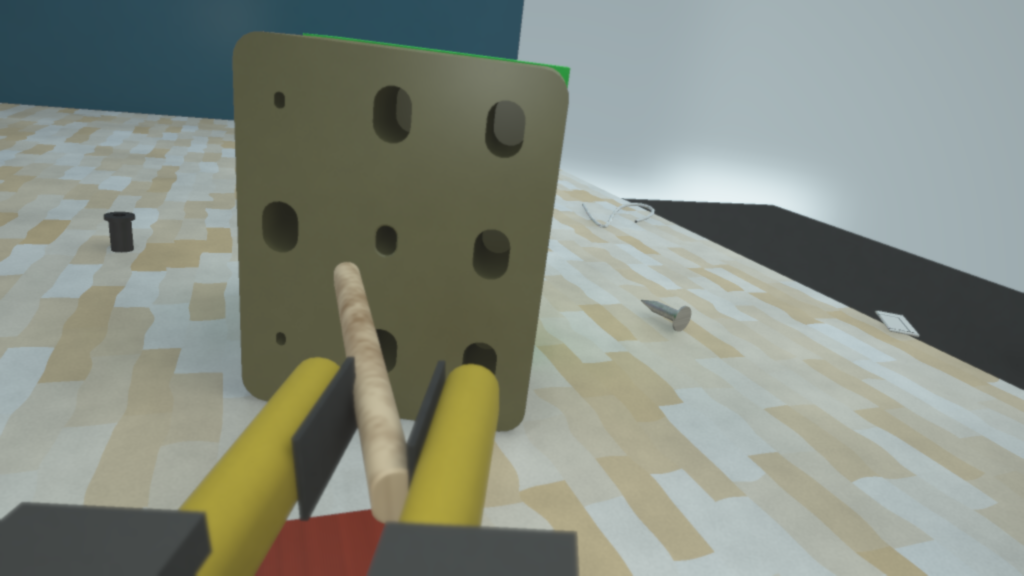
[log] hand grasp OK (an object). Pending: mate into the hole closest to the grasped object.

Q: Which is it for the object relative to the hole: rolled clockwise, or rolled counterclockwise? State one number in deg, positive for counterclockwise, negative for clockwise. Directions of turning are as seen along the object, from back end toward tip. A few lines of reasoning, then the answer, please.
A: Across its tip, its midline runs from (334, 280) to (359, 278)
Matched to the hole, that would run from (334, 278) to (359, 279)
So it's rolled about 5° counterclockwise
Answer: 5

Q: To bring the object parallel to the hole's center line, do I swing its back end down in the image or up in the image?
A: up

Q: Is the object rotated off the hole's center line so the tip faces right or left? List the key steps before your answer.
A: Tip at (347, 279)
50 mm back along its center line: (368, 376)
If it were straight, that would be at (260, 370)
The difference has a component of 99.6 px right
At about 5.6 px/mm, that's 99.6 / 5.6 = 17.8 mm
Its back end leans asin(17.8 / 50) = 21° that way, so its tip points left
Answer: left

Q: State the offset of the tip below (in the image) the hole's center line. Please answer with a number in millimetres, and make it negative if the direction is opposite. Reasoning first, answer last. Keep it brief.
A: Tip at (347, 279), hole at (385, 241)
Gap along the axis ≈ 34.8 mm
Pushed straight in, it lands at (382, 241)
Its miss has a component of 0.7 px down in the image
Scale that way ≈ 3.28 px/mm
Offset = 0.7 / 3.28 = 0.2 mm
Answer: 0.2

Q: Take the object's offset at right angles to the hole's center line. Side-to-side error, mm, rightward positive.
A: -1.1 mm
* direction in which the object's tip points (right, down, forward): [-0.31, -0.37, 0.88]
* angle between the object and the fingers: 21°
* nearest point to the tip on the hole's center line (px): (351, 278)
